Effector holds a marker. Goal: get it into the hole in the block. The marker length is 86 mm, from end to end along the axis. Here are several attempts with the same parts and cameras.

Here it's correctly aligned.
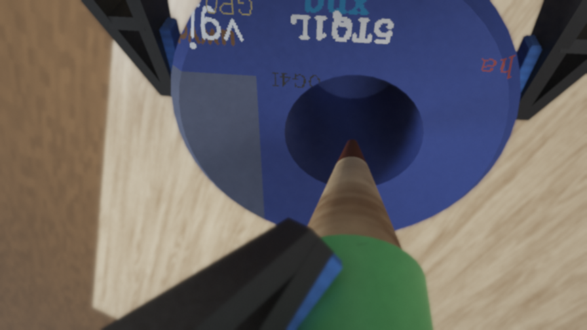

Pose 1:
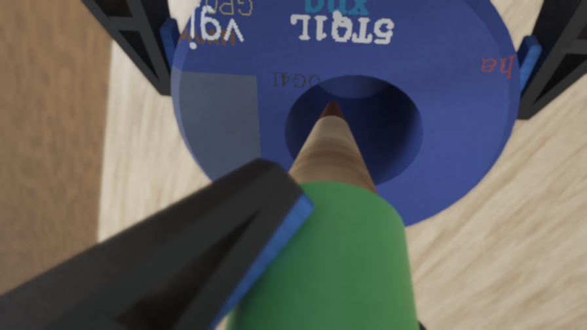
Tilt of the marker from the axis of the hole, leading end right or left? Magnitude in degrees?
Left, 1 degree
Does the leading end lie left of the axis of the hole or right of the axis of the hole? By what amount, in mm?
Left, 3.6 mm
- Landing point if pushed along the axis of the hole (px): (332, 105)
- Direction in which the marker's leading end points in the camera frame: [0.10, -0.64, 0.76]

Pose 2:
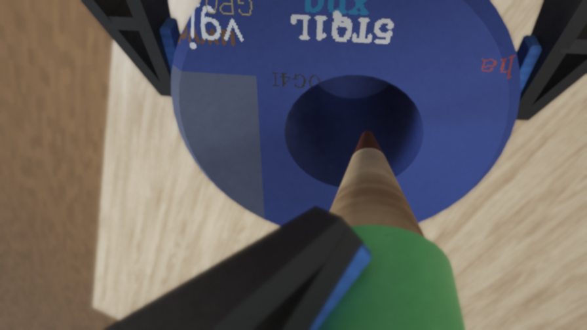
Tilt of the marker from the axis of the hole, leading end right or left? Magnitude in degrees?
0 degrees
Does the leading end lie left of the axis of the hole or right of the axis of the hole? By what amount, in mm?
Right, 2.6 mm
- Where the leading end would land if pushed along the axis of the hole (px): (367, 129)
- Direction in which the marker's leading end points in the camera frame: [0.12, -0.63, 0.77]

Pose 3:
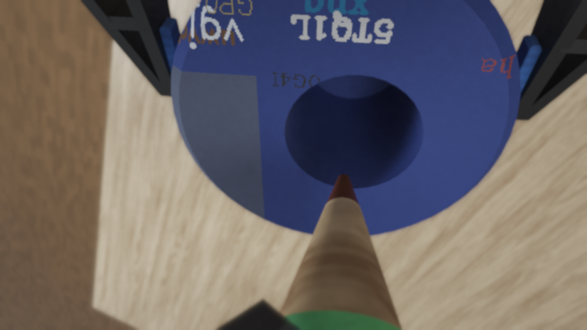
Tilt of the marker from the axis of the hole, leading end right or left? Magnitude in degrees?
0 degrees
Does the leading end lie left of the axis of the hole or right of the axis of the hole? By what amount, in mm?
Left, 1.2 mm
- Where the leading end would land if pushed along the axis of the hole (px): (345, 141)
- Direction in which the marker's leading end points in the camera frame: [0.12, -0.63, 0.77]
